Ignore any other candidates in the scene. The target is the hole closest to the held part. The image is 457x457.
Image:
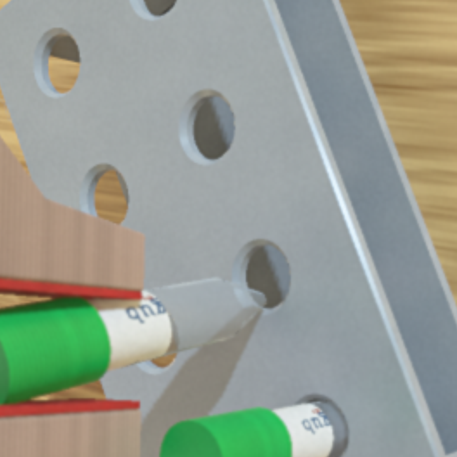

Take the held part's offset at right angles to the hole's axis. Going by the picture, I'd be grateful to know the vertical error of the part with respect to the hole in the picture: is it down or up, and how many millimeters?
Down, 3.2 mm
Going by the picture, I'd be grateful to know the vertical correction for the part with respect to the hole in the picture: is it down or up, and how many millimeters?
Up, 3.2 mm
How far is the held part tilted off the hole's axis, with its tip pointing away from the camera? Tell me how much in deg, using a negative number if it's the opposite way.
-2
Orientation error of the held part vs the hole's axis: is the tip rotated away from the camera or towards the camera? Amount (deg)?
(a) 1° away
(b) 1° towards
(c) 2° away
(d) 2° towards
d
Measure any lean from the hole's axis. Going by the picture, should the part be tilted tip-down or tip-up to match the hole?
tip-down
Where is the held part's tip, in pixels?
(260, 299)
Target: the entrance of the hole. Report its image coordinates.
(260, 277)
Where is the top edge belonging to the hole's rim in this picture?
(259, 244)
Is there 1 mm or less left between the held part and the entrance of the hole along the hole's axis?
yes
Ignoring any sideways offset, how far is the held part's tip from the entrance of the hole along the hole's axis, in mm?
0.3 mm
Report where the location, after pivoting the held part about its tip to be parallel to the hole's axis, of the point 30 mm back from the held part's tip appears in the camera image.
(64, 305)
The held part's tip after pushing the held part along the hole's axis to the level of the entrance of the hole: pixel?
(262, 299)
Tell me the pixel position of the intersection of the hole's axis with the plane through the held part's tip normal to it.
(259, 277)
